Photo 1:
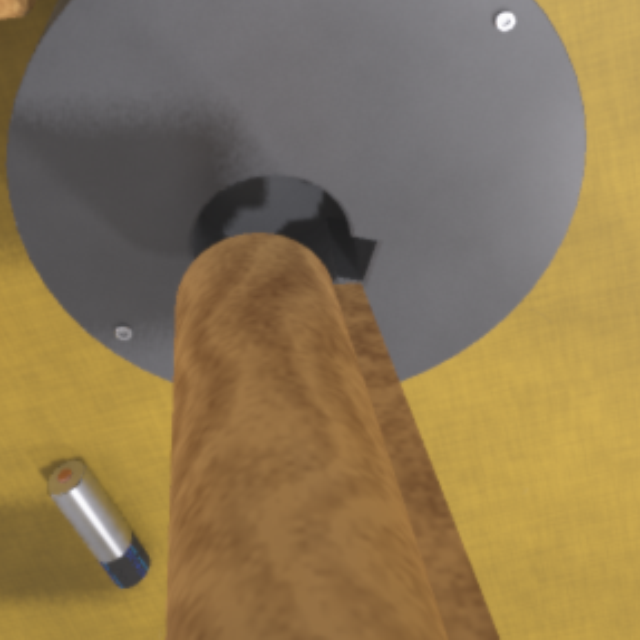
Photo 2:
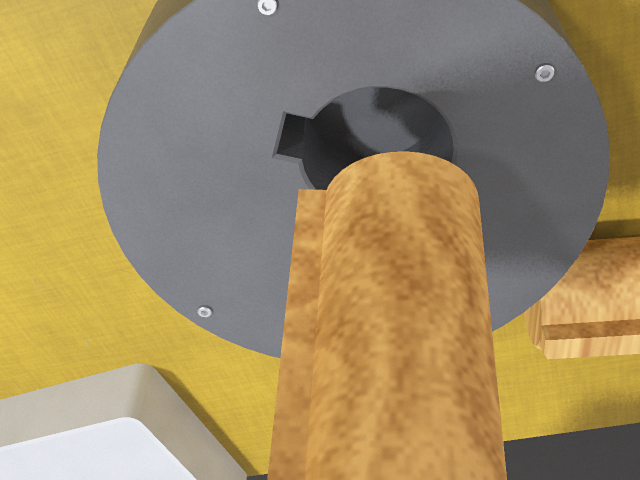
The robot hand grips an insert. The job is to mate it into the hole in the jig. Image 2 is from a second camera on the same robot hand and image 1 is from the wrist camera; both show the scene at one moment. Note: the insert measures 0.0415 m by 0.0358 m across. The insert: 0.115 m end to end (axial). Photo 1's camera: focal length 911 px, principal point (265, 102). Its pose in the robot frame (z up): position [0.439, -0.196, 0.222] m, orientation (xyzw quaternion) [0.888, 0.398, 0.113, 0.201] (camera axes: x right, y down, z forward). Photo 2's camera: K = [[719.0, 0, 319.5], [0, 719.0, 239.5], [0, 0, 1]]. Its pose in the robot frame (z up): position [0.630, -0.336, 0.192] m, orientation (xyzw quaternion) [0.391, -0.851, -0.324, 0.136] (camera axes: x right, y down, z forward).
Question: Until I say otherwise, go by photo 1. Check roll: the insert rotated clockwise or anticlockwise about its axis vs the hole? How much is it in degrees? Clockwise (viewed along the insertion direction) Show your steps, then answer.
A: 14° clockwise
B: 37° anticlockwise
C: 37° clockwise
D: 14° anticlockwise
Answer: Across its tip, its midline runs from (167, 309) to (342, 300)
Matched to the hole, that would run from (169, 290) to (339, 318)
So it's rolled about 14° anticlockwise
Answer: D
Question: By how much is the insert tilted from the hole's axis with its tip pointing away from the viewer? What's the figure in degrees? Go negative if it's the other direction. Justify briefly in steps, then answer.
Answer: If it were straight, the insert would be seen about 39° from end-on
It's seen about 29° from end-on
Its rear end leans 39 - 29 = 10° toward the viewer, so its tip points away from the viewer
Answer: 10
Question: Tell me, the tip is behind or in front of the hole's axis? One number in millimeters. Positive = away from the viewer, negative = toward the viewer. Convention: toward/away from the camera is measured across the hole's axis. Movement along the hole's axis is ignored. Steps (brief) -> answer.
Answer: Photo 1: tip at (255, 304), hole at (271, 246)
Photo 2: tip at (400, 202), hole at (377, 157)
Let g be the gap along the axis, d the offset away from photo 1's camera, and s the offset to the right in photo 1
s ≈ -4.6 mm
In photo 1 it looks 12.5 mm out along the axis: 0.58 g + 0.81 d + 0.01 s = 12.5
In photo 2 it looks 11.0 mm out along the axis: 0.57 g - 0.82 d - 0.05 s = 11.0
Solving: g = 20.3 mm, d = 1.0 mm
Answer: 1.0
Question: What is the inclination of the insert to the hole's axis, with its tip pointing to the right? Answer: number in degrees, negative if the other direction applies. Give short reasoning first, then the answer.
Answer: Tip at (255, 304)
50 mm back along its center line: (276, 446)
If it were straight, that would be at (264, 489)
The difference has a component of 14.3 px to the right
At about 5.78 px/mm, that's 14.3 / 5.78 = 2.5 mm
Its rear end leans asin(2.5 / 50) = 3° that way, so its tip points to the left
Answer: -3
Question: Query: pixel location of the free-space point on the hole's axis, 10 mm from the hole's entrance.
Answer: (273, 271)
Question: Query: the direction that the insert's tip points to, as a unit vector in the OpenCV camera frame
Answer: [-0.08, -0.27, 0.96]
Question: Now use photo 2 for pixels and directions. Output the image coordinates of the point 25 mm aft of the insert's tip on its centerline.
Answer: (401, 291)
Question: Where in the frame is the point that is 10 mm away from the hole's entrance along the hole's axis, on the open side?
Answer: (378, 180)
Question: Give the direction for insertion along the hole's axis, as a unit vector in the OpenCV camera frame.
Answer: [0.02, -0.66, 0.75]
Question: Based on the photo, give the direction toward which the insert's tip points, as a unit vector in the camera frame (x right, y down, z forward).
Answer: [0.06, -0.78, 0.62]
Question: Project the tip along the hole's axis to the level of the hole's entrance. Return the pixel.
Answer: (395, 153)
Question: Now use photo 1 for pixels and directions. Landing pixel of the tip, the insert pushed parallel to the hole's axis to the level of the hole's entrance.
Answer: (253, 250)
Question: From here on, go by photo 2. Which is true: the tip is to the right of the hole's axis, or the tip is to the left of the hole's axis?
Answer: right
